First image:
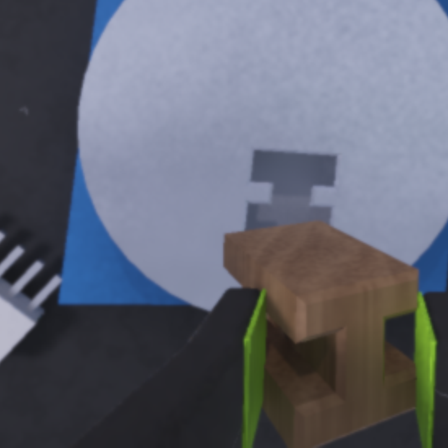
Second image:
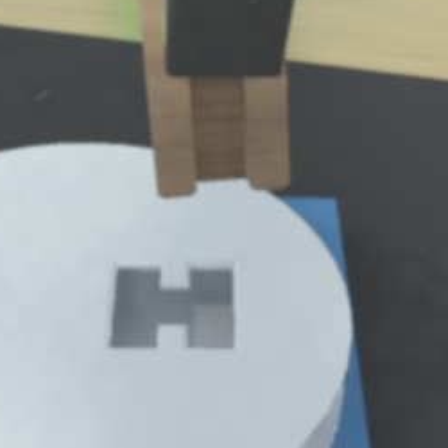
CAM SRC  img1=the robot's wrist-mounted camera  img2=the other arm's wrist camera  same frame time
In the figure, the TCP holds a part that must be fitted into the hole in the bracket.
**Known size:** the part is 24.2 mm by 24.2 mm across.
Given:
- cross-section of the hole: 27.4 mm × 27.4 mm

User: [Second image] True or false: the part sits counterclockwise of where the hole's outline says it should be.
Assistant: True.
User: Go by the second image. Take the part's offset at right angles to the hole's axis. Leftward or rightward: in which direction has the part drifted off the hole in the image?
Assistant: Rightward
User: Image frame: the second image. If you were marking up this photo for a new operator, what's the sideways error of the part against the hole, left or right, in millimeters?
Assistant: Right, 9 mm
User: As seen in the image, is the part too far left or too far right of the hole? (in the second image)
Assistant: Too far right
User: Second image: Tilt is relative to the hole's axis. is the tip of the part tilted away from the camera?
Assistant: no
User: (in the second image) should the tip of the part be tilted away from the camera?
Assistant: yes
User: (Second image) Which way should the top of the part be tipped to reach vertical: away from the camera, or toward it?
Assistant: toward
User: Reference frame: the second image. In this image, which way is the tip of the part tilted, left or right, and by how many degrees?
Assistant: Right, 4 degrees
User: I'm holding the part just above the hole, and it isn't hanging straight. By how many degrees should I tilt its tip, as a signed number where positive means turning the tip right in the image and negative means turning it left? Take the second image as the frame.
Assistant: -4°
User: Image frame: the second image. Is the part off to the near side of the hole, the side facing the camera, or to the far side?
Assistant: near
